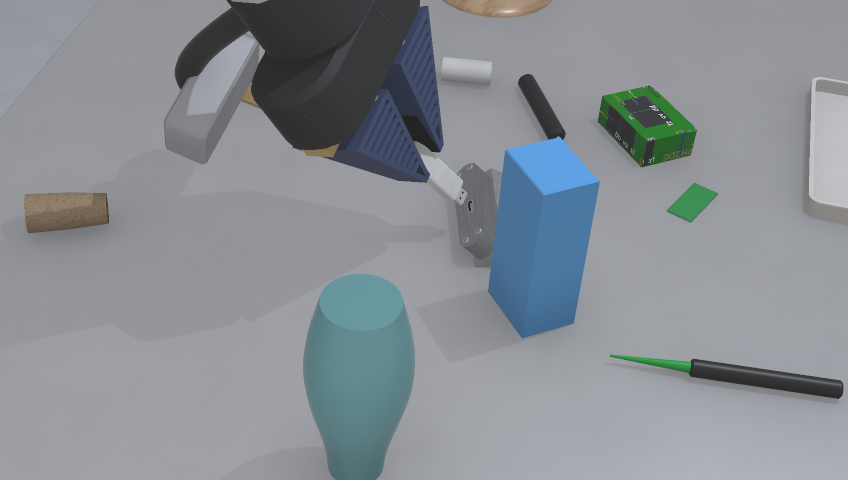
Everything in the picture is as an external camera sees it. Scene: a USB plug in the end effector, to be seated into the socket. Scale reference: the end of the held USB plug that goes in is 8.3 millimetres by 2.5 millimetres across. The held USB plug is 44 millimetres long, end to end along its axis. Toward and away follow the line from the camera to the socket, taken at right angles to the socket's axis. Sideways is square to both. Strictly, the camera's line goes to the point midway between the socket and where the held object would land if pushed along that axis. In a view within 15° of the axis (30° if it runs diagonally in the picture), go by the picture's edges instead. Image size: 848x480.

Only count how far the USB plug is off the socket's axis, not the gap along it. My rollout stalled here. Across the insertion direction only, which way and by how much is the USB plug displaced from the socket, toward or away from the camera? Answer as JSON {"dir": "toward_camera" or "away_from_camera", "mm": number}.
{"dir": "toward_camera", "mm": 2.8}
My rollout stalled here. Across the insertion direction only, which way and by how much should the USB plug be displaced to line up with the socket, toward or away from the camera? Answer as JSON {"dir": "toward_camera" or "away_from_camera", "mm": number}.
{"dir": "away_from_camera", "mm": 2.8}
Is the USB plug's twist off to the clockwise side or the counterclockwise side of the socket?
clockwise
